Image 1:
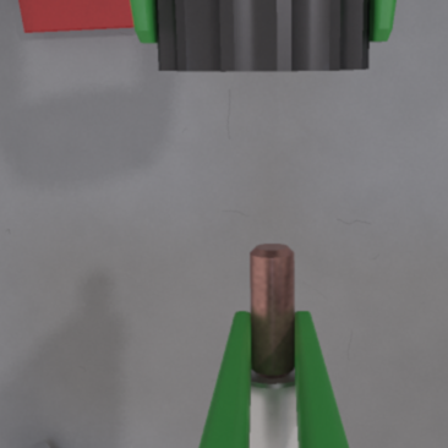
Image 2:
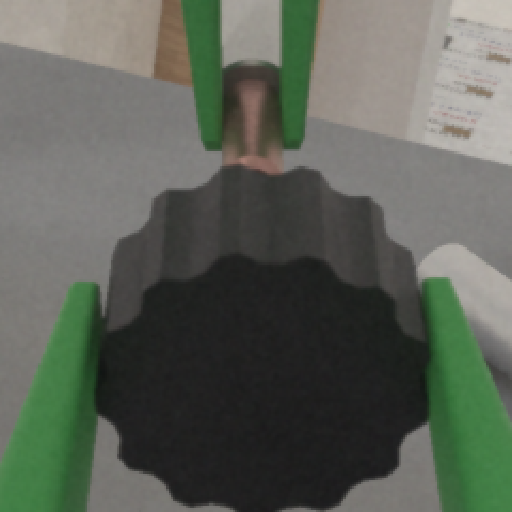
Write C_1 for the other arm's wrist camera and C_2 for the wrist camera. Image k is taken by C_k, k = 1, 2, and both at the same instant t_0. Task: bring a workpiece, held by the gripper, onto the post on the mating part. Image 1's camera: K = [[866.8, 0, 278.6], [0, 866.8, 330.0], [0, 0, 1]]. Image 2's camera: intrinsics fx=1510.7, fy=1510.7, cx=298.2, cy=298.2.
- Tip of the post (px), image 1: [271, 246]
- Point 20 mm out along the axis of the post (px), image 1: [270, 129]
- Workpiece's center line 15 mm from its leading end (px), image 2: [263, 383]
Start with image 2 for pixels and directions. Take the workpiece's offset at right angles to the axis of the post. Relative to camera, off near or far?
Near
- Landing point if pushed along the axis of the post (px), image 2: [260, 162]
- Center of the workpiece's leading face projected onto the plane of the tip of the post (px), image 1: [265, 251]
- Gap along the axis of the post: 29.7 mm
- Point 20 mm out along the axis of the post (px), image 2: [253, 276]
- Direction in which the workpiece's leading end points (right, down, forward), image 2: [-0.03, -0.57, 0.82]
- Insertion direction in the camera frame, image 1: [0.01, 0.95, 0.30]
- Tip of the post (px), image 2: [252, 187]
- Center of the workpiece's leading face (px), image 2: [262, 298]
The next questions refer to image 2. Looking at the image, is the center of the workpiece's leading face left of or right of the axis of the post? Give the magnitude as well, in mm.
Right, 1.0 mm
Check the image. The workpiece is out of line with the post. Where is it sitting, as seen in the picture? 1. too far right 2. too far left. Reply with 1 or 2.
1
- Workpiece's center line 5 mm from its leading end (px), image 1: [263, 36]
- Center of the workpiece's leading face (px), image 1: [263, 69]
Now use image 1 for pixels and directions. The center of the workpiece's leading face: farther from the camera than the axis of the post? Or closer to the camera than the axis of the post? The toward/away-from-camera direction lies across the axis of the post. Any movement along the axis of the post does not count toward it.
Closer
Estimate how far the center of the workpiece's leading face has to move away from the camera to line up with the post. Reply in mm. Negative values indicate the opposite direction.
3.6
